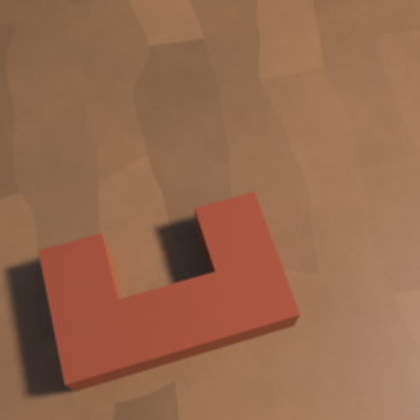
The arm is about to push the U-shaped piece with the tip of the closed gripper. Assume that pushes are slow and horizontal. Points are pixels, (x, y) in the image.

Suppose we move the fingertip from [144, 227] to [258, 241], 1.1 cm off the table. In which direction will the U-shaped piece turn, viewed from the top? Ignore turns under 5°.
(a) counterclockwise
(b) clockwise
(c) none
b
